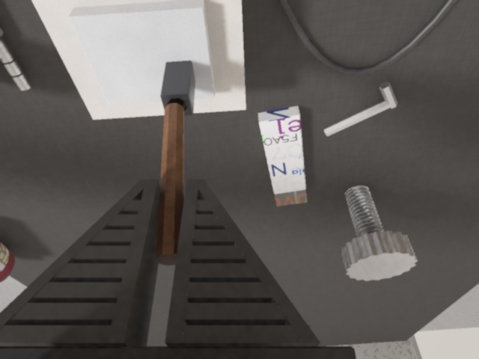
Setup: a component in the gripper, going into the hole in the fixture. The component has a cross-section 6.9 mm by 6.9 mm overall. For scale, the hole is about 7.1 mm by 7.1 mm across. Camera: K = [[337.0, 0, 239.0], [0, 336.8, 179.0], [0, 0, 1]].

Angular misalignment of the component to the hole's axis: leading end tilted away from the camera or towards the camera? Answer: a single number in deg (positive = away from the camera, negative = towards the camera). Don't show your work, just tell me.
0.9

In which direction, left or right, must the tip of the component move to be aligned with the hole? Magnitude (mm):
0.8 mm right

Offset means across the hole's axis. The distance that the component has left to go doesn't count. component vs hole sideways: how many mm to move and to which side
0.8 mm, right

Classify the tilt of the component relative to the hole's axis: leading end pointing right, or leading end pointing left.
left

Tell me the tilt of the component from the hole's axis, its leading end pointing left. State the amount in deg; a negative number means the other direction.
3.2

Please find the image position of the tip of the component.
[174, 110]

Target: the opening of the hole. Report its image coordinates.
[177, 105]

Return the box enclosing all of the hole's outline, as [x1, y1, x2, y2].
[167, 98, 187, 113]

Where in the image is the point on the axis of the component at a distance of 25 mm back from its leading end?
[173, 160]

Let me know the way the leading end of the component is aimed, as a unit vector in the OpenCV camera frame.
[-0.10, -0.78, 0.62]

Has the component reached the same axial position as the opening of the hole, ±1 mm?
no

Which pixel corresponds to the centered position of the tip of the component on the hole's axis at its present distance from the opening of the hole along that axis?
[176, 110]

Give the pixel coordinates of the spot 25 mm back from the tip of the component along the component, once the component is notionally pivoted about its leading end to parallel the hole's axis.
[168, 161]

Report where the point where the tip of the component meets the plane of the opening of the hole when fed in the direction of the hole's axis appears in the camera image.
[175, 105]
